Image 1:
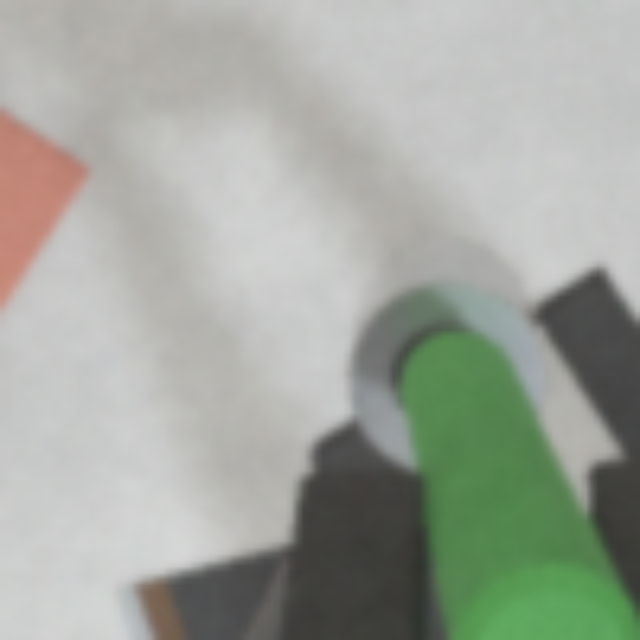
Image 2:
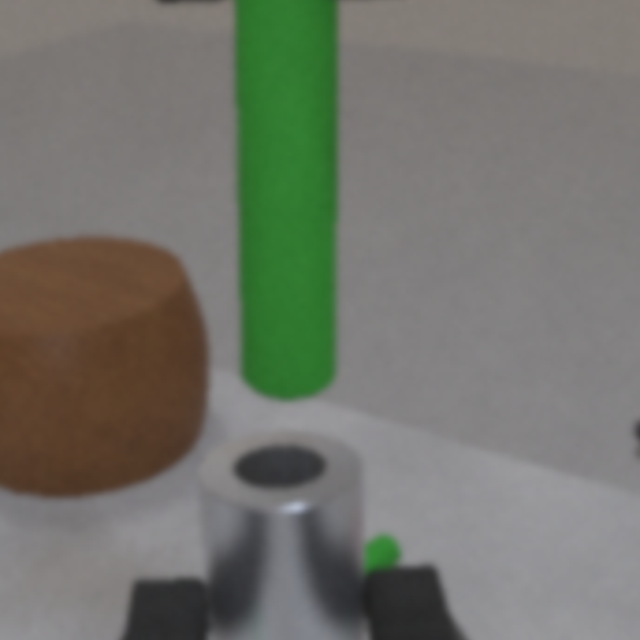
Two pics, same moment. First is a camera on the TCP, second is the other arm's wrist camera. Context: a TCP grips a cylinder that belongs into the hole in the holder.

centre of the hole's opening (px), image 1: (447, 378)
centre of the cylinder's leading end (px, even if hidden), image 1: (458, 385)
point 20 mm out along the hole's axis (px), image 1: (450, 421)
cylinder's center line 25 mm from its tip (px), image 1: (478, 444)
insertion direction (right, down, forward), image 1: [-0.01, 0.01, 1.00]
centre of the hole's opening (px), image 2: (279, 466)
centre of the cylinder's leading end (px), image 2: (288, 384)
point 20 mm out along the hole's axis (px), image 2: (271, 315)
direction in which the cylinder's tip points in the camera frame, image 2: [0.01, 0.94, 0.33]
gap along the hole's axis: 11 mm
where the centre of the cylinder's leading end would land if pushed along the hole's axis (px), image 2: (292, 462)
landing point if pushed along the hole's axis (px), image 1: (456, 364)
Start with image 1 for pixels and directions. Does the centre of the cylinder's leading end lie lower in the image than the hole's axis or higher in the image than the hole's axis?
higher
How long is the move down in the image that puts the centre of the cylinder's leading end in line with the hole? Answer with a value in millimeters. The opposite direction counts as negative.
1
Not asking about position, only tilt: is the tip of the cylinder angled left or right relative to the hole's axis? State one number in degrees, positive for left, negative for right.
3
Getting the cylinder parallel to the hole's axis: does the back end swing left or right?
left
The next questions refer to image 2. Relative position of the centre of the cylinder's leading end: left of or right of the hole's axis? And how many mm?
2 mm right
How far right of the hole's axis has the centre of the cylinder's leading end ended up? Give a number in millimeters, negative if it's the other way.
2
